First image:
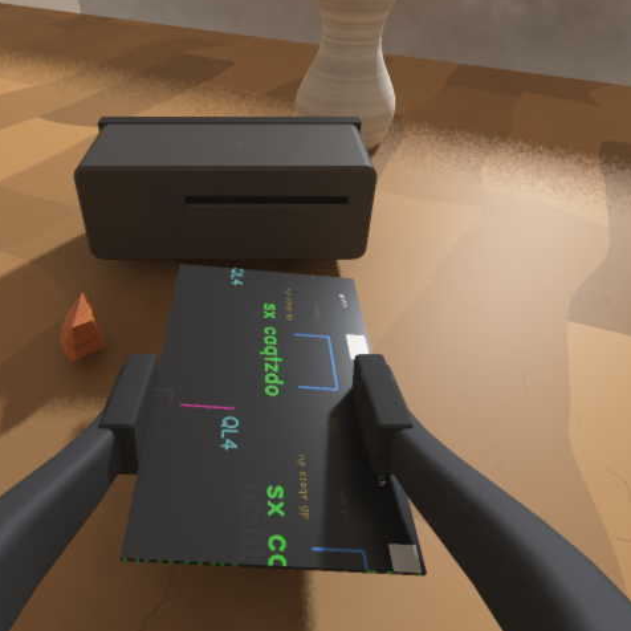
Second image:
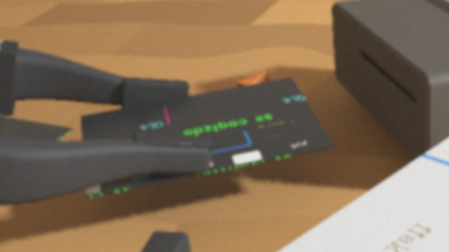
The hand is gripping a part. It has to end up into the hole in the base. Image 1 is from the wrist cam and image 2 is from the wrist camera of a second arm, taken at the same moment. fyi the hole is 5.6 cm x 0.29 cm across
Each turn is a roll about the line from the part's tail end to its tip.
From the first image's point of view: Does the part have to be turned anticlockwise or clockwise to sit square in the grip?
Anticlockwise

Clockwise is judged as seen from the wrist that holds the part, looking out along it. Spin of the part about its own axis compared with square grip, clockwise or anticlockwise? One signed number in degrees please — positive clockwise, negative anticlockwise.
6

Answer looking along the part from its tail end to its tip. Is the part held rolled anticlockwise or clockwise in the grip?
Clockwise

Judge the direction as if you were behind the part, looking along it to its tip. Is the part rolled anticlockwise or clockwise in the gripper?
Clockwise
